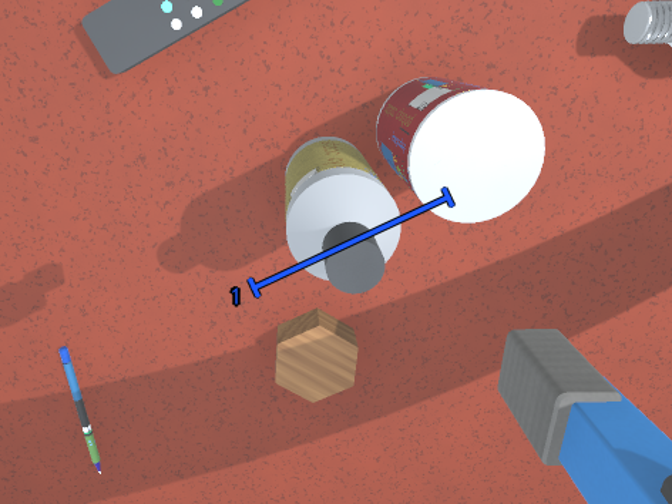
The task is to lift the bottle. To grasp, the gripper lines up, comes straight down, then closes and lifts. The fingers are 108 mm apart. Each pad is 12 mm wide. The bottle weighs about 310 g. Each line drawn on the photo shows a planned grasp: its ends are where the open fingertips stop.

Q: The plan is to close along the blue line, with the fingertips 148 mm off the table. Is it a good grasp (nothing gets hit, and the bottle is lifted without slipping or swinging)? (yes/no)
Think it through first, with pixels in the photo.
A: Open fingertips: [254, 287] and [448, 197]
Way in: clear.
The fingers overlap it by 21 mm from their tips.
Width at the pads: 27 mm
Once gripped, the pads press on it head-on.
Weight: about 310 g
Center of mass: [335, 204], 4 mm horizontally from the middle of where it's gripped
The pads can hold that.
Answer: yes
